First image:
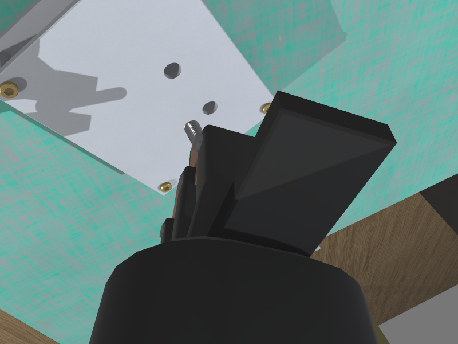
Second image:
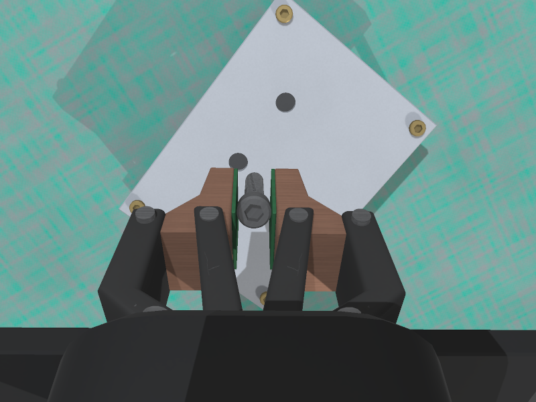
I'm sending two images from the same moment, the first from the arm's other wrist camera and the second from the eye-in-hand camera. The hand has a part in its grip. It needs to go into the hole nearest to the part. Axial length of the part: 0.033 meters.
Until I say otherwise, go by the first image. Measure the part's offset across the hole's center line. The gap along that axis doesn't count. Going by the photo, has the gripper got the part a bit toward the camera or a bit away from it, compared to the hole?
A bit away from the camera, 4.9 mm.
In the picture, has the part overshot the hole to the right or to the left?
It has overshot to the left.
